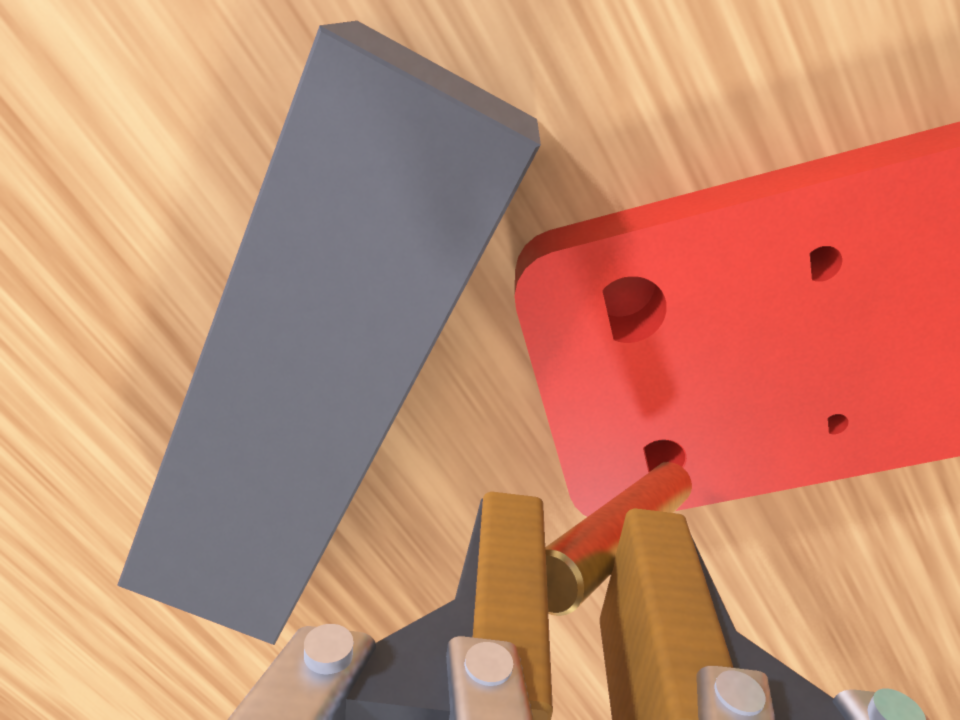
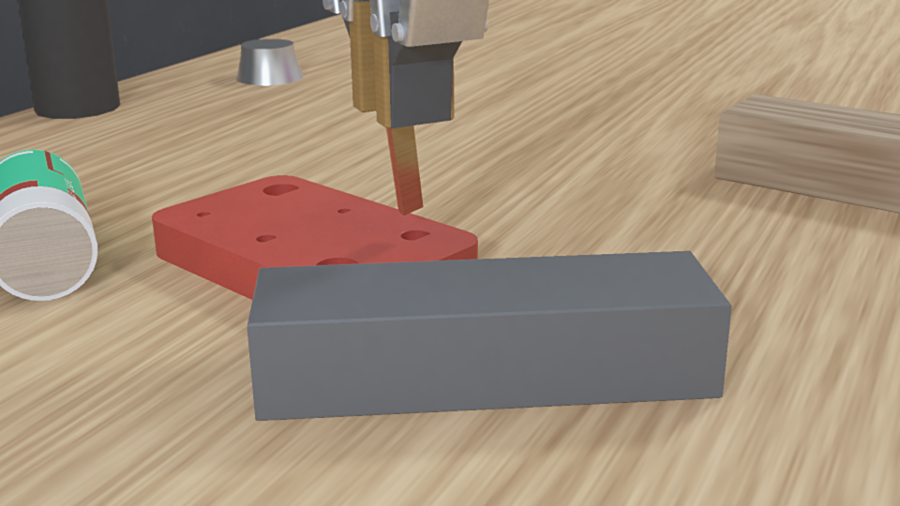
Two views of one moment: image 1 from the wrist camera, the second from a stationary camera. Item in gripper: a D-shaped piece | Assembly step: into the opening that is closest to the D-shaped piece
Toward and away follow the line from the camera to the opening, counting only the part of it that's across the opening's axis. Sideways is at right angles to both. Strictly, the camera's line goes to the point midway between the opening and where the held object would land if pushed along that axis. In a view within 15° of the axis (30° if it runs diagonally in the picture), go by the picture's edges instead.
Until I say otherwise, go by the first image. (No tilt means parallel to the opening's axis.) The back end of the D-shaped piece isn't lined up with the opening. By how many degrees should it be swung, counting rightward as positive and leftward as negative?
+18°
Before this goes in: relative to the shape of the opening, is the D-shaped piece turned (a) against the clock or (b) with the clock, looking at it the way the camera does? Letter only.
b
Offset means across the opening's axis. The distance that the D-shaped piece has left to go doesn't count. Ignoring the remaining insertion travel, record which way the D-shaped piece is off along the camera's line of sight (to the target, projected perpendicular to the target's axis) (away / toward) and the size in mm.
Toward, 1.5 mm
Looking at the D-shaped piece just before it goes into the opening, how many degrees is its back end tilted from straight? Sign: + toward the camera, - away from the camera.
+29°
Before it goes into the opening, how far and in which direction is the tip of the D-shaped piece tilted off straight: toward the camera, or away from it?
29° away from the camera
